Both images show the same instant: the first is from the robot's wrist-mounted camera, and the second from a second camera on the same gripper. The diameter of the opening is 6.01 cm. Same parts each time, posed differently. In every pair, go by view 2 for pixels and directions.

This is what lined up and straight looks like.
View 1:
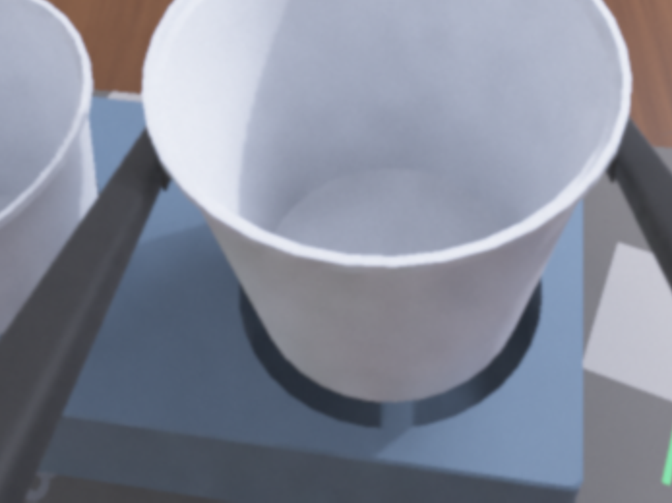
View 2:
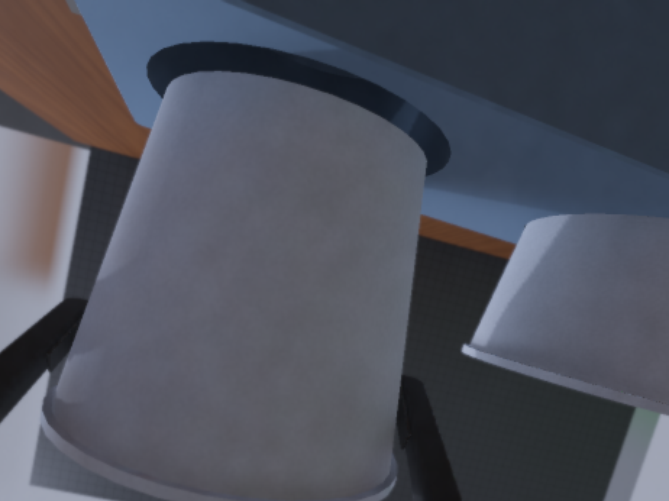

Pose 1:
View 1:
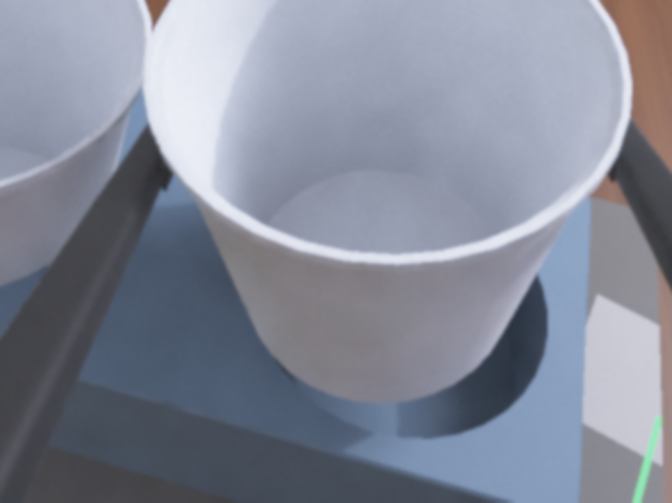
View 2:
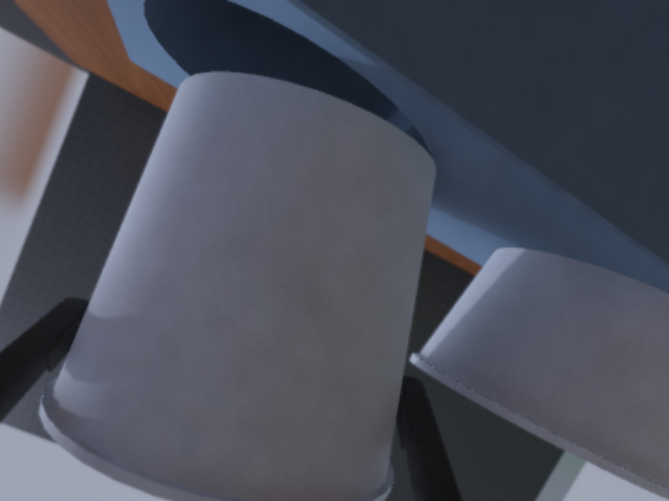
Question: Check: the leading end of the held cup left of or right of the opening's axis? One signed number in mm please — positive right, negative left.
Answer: 5.8
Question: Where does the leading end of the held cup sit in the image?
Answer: (309, 142)
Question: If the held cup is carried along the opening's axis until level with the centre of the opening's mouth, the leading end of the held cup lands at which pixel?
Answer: (319, 121)
